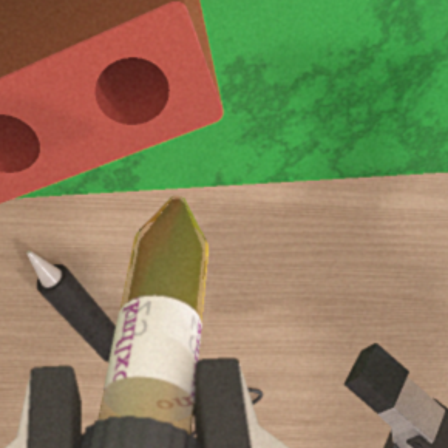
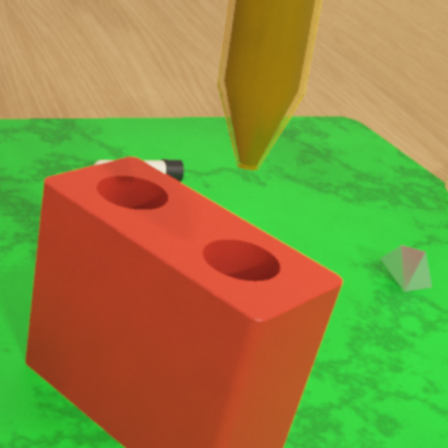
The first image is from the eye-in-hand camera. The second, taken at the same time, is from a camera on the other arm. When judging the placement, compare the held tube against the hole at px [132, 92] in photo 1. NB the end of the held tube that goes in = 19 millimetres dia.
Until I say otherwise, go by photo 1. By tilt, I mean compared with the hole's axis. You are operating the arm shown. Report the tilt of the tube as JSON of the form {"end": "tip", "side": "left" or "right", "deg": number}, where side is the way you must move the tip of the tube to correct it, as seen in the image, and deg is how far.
{"end": "tip", "side": "left", "deg": 10}
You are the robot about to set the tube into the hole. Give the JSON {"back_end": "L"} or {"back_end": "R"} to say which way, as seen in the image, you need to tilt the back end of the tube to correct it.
{"back_end": "R"}
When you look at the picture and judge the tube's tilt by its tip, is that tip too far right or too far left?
The tip is too far right.
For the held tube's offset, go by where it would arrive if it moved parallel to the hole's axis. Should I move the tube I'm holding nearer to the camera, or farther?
I should move it nearer.
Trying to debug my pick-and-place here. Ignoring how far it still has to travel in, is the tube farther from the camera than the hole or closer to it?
Farther
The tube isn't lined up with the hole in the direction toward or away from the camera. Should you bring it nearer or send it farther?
Nearer
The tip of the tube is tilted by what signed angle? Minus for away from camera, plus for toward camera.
-2°
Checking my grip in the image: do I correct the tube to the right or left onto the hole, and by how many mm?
Left, 9.3 mm
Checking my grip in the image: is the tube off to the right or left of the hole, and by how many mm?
Right, 9.3 mm
